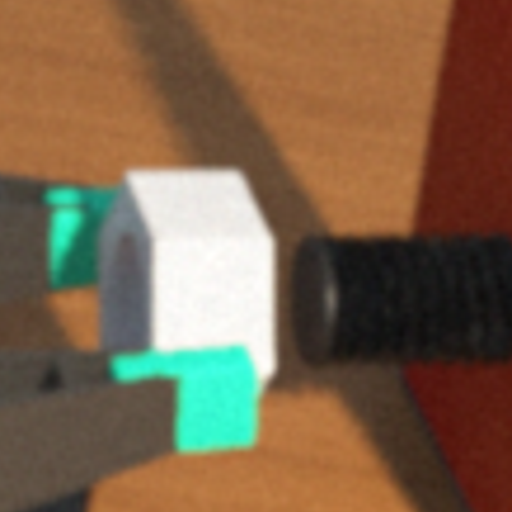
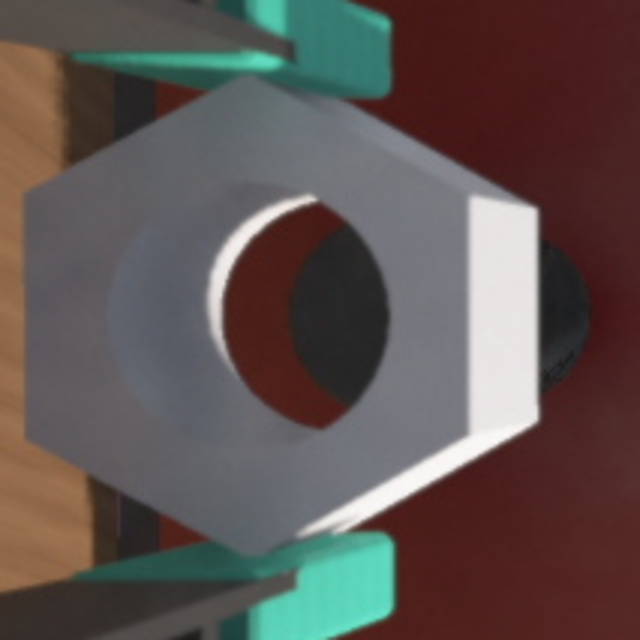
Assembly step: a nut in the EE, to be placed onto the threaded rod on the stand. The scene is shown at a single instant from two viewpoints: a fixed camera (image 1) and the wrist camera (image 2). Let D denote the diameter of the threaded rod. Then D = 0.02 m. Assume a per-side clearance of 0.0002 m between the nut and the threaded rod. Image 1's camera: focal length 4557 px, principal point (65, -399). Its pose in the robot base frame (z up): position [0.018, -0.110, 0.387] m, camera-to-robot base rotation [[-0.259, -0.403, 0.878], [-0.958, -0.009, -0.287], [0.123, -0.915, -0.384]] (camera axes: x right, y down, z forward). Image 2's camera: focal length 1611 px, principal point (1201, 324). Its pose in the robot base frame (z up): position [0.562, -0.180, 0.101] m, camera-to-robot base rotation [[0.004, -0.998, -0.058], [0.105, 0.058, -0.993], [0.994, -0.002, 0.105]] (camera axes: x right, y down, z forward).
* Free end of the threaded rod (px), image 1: (306, 300)
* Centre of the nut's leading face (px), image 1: (239, 301)
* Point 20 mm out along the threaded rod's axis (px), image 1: (174, 301)
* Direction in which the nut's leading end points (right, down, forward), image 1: [0.97, 0.03, 0.25]
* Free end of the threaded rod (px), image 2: (393, 315)
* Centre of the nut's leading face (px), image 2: (344, 315)
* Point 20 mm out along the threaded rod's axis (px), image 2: (294, 315)
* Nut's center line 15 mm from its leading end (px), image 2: (262, 316)
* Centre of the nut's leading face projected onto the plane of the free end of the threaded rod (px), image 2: (391, 315)
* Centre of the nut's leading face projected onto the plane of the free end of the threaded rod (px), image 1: (306, 301)

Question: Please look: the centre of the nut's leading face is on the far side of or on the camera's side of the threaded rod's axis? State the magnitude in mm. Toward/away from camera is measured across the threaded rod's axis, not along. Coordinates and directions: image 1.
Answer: Far side, 0.1 mm

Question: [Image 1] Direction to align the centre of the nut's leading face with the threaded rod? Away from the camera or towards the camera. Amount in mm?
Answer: Towards, 0.1 mm
